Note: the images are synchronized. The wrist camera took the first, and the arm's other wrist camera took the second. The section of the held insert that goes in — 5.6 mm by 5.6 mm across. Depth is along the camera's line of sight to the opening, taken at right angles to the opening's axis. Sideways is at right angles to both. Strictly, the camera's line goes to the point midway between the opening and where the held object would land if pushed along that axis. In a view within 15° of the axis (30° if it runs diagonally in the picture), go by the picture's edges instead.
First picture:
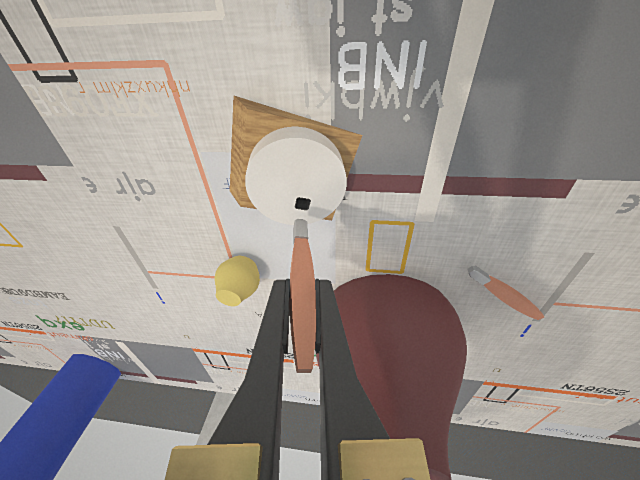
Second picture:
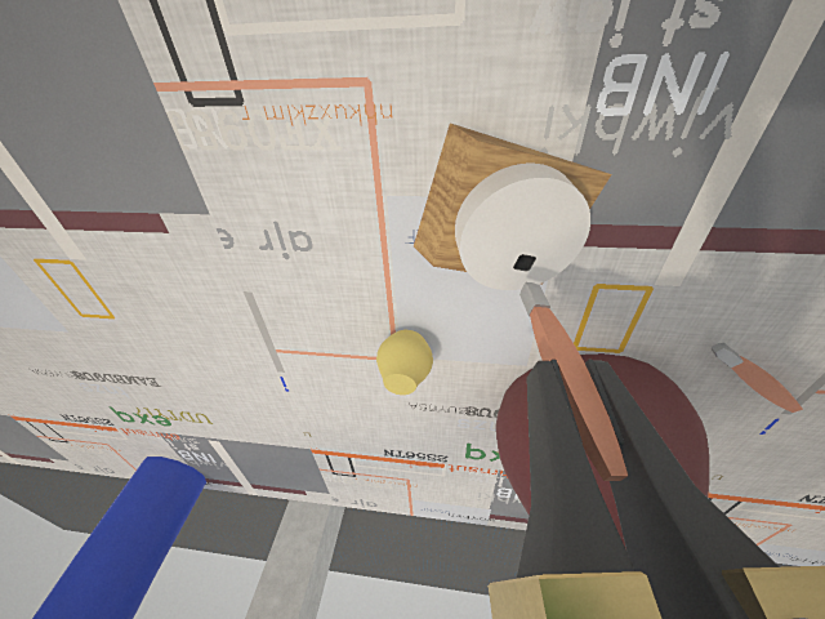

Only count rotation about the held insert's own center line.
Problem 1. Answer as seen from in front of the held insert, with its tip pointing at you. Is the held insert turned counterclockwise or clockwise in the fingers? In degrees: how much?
counterclockwise, 8.6°
